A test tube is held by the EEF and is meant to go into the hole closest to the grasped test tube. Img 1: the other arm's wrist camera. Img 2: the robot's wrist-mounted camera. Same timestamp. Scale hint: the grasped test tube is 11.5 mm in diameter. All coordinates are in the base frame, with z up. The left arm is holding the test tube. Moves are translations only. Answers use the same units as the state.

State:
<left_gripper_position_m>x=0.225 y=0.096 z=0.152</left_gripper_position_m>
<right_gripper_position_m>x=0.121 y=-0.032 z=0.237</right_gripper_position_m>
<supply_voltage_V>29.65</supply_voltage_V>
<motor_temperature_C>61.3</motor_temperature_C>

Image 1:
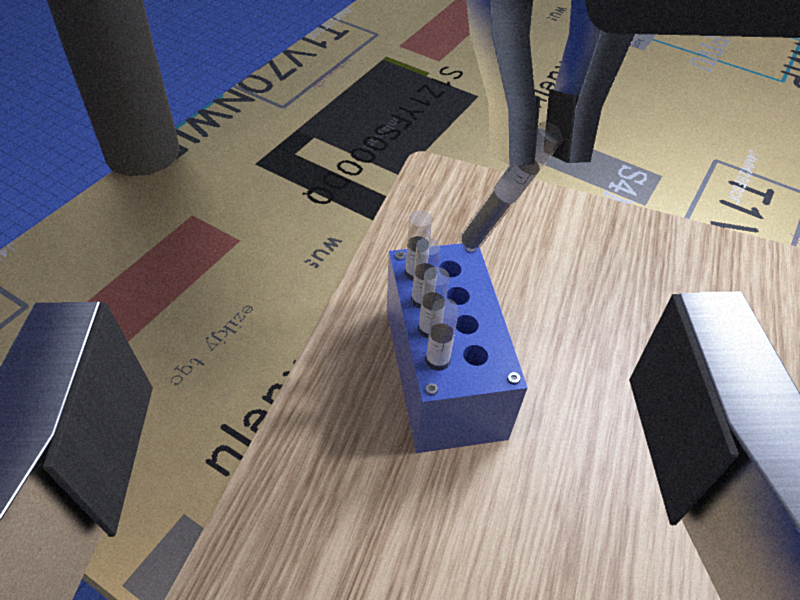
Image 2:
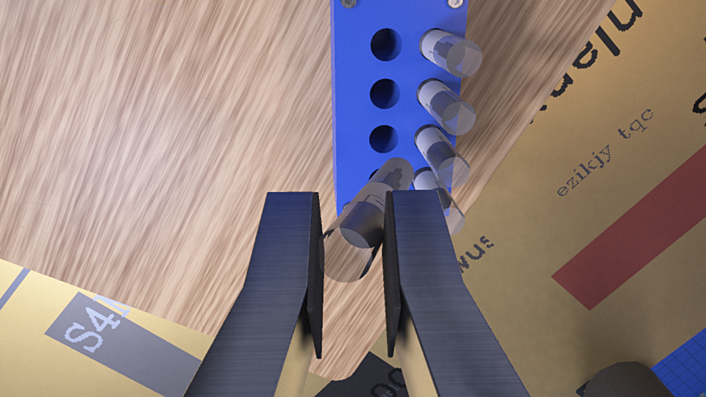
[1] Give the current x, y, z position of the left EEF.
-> x=0.225 y=0.096 z=0.152
